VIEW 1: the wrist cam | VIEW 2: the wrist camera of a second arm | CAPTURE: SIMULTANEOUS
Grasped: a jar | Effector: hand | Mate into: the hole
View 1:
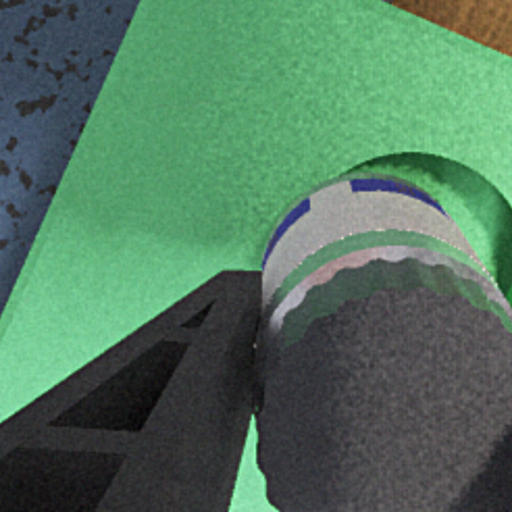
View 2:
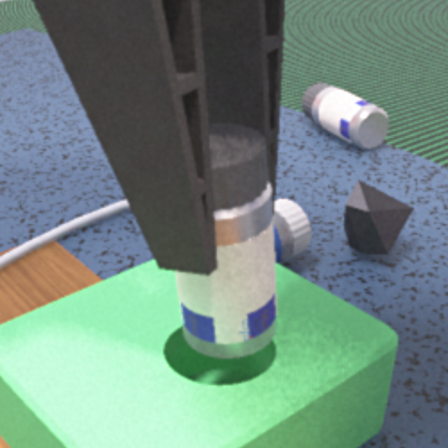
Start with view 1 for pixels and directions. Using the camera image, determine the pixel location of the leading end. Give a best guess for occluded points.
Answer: (364, 272)
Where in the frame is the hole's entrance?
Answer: (411, 273)
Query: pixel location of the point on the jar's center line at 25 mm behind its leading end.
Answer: (376, 321)
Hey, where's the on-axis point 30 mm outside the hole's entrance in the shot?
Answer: (410, 322)
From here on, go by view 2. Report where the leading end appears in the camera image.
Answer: (230, 331)
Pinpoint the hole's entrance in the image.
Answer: (219, 349)
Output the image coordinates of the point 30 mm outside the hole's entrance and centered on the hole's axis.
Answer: (219, 263)
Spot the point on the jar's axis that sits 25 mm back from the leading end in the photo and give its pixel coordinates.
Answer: (224, 264)
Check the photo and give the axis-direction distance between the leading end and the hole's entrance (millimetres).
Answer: 3
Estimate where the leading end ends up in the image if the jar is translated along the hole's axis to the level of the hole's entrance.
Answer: (230, 338)
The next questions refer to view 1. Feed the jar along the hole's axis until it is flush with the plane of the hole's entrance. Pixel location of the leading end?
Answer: (364, 268)
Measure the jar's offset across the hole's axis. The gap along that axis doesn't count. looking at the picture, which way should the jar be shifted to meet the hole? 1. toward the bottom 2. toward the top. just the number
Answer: 1
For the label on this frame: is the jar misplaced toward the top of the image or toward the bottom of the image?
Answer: Top
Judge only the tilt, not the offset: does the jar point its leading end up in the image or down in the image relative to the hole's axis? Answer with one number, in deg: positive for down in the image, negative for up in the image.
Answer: -2
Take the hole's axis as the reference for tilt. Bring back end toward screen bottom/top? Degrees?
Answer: Toward screen top, 2°
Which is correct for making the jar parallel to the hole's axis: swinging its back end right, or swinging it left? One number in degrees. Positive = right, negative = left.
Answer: -6
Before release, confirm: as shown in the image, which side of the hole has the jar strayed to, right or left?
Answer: Left
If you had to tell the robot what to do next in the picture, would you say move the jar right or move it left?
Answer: I'd say move it right.
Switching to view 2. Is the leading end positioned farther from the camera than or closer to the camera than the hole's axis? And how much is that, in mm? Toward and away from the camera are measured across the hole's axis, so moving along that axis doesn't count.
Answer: 6 mm farther
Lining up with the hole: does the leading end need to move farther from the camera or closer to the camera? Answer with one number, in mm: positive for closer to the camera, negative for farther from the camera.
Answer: 6
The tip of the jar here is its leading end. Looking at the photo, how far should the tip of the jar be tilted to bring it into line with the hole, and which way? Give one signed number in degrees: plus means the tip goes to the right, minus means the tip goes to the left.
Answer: -4°
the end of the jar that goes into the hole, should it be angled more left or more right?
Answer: left
